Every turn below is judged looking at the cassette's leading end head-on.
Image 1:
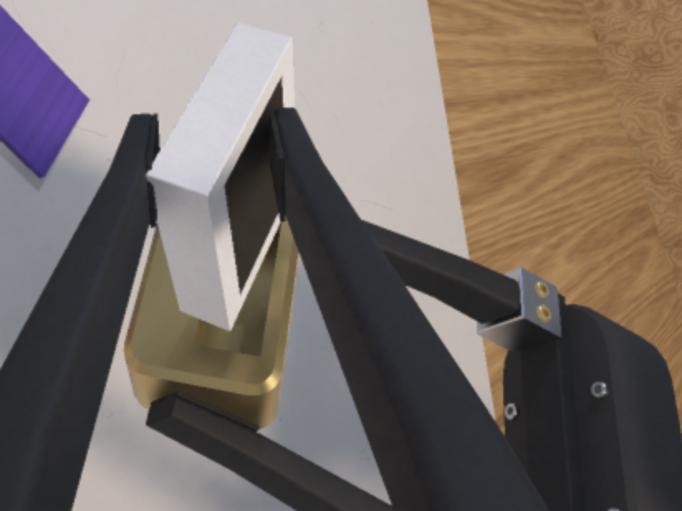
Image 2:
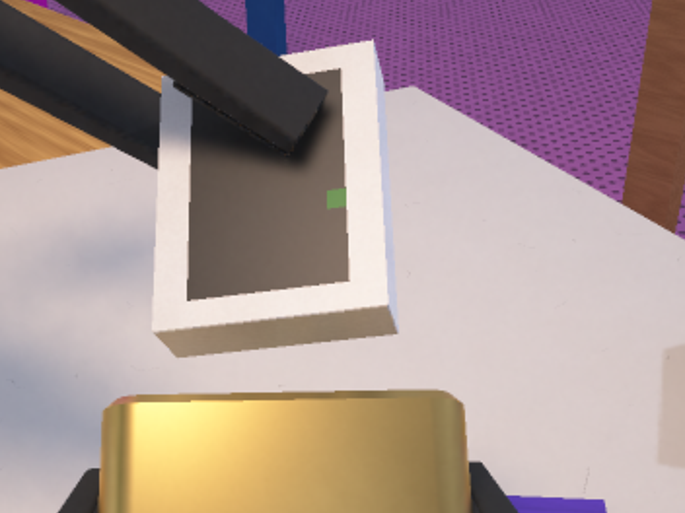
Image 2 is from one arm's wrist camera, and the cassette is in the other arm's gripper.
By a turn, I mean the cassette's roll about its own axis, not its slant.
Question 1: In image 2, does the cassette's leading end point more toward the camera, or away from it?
Toward
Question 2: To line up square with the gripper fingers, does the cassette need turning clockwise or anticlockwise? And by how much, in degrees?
27 degrees clockwise
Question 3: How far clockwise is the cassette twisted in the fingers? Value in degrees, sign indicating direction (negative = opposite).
-27
